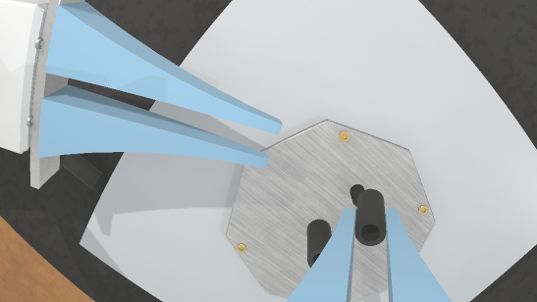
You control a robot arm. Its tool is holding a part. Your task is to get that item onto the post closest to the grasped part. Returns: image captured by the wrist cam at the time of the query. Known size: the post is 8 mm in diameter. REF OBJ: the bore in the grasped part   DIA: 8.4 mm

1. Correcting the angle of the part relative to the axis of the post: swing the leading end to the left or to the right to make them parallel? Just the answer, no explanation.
Left

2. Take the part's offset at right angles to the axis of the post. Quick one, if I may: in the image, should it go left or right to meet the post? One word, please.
left

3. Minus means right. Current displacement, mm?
-4.8 mm

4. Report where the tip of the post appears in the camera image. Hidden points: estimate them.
(360, 202)

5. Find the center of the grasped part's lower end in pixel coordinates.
(370, 200)

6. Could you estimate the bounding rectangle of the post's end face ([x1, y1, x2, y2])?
[354, 196, 367, 208]

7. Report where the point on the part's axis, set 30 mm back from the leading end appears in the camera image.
(370, 232)

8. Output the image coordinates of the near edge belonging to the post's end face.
(359, 197)

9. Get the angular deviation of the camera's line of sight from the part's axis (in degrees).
26°

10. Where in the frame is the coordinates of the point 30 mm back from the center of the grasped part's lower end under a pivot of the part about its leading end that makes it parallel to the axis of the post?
(381, 230)

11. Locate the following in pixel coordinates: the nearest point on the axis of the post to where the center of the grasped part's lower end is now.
(361, 203)

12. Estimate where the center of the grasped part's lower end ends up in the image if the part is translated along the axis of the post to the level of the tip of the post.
(370, 199)
